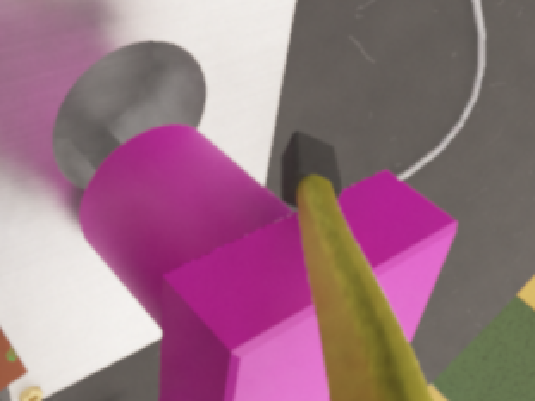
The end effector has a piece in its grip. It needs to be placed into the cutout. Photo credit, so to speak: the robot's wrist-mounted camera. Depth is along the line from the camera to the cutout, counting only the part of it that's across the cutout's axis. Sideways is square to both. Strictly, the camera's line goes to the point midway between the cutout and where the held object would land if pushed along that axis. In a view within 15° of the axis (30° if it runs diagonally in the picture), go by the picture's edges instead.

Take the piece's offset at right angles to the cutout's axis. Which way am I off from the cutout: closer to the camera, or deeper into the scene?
Deeper into the scene.
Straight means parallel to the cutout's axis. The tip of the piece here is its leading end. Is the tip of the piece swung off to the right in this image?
No.
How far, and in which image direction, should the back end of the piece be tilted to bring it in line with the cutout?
1.5° to the left
